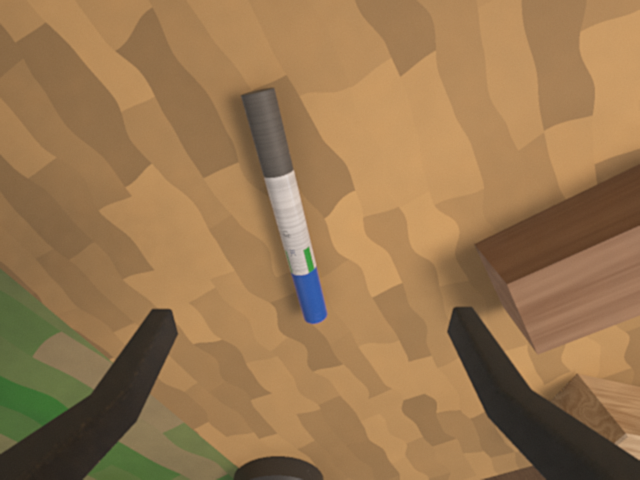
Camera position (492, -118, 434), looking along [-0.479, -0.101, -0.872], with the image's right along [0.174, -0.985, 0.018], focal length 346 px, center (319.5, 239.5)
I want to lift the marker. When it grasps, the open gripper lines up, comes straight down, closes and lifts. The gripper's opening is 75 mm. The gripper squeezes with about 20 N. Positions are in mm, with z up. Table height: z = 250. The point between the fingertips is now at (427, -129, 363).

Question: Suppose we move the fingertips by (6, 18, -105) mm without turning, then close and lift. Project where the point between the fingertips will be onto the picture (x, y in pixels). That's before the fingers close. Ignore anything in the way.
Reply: (281, 169)

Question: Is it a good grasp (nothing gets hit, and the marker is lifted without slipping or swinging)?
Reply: Yes

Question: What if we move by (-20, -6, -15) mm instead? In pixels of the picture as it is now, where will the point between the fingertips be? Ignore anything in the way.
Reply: (320, 336)

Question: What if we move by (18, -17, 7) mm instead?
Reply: (396, 294)

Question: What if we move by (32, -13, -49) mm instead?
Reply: (362, 163)
